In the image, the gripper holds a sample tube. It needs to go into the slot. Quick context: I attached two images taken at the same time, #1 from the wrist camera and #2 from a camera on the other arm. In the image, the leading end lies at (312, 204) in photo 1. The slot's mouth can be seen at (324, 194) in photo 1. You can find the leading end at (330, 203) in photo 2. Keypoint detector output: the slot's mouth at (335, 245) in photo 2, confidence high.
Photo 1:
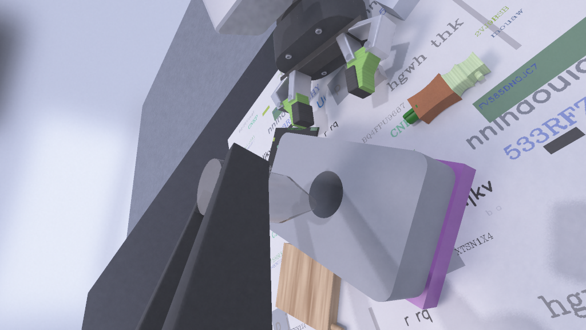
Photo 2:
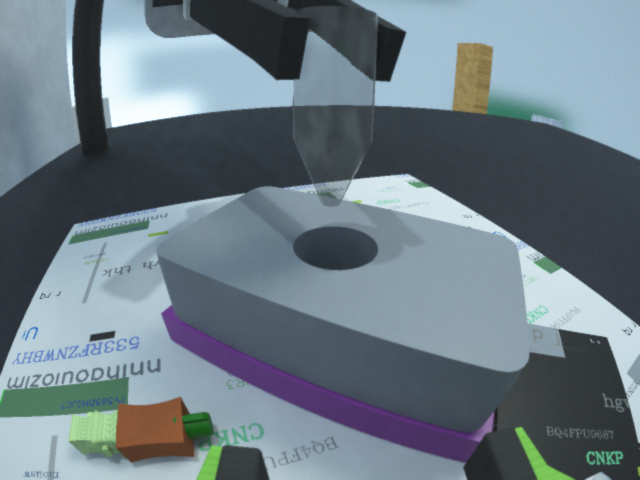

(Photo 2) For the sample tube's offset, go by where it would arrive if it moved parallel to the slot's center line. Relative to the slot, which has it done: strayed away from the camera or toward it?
away

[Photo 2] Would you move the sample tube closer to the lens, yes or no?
Yes

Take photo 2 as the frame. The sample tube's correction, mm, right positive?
2.2 mm

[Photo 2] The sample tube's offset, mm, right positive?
-2.2 mm
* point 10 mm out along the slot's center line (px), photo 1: (313, 191)
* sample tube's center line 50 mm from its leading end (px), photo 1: (236, 191)
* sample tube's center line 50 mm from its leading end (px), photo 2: (334, 56)
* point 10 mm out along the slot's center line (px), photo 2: (336, 219)
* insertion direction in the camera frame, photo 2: [-0.01, 0.87, 0.49]
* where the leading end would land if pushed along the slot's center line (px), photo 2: (329, 234)
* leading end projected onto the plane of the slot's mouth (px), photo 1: (327, 207)
